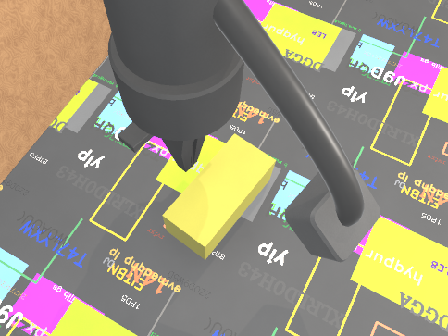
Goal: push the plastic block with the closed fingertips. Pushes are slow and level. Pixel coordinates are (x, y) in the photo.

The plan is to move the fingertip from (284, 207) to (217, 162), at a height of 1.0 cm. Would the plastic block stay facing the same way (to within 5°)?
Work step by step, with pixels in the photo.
In the photo, it goes mostly left.
The center of mass is at (219, 196).
The push's line passes above the center of mass.
Pushing left, above the center of mass, turns it counterclockwise.
Answer: No
